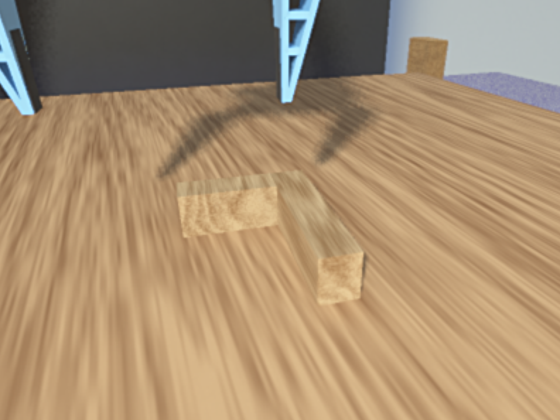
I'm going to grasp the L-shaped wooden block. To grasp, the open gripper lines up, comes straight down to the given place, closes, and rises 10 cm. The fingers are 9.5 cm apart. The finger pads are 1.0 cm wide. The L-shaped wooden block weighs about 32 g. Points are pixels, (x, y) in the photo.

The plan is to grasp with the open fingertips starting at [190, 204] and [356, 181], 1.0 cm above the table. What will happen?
A finger hits the L-shaped wooden block on the way in.
